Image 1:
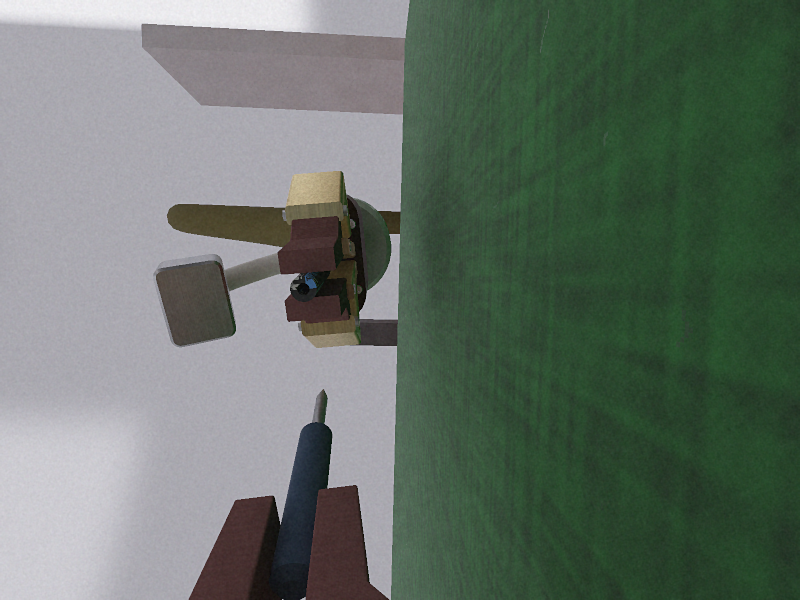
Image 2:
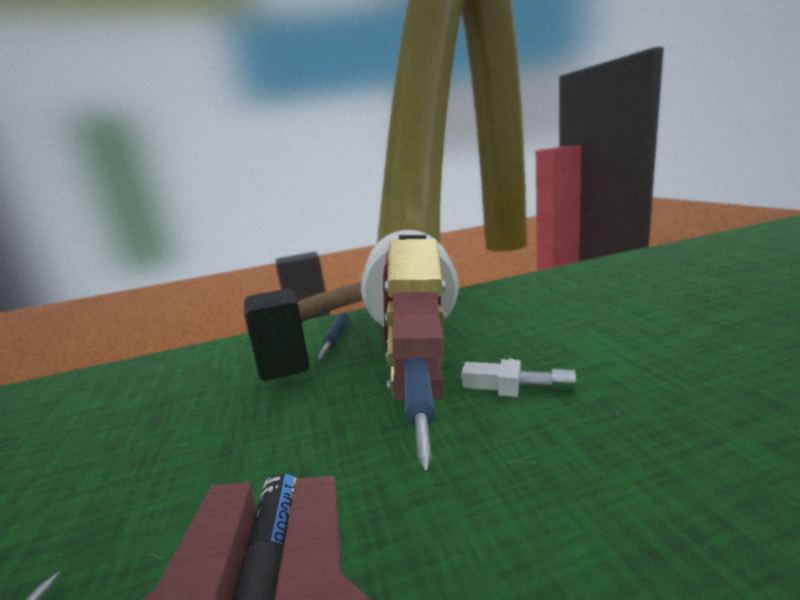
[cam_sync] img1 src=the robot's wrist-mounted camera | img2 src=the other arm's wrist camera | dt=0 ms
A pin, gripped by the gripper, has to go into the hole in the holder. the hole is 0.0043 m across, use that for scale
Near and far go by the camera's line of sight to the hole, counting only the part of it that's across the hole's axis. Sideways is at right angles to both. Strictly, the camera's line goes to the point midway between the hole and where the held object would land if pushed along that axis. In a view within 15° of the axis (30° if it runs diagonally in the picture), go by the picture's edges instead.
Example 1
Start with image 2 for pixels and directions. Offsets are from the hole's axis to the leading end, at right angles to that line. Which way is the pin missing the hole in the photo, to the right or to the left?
It's missing it to the right.
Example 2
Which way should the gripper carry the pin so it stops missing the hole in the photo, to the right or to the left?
It should carry it to the left.
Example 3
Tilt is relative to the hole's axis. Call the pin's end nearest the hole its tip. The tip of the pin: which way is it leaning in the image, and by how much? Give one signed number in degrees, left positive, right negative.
5°
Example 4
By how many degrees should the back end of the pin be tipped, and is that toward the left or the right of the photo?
5°, toward the left.
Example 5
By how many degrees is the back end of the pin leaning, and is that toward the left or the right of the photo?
5°, toward the right.
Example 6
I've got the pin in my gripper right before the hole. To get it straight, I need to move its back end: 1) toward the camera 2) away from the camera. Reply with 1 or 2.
1
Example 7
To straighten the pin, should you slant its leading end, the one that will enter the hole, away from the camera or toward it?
away
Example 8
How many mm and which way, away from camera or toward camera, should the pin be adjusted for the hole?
2.3 mm toward the camera.
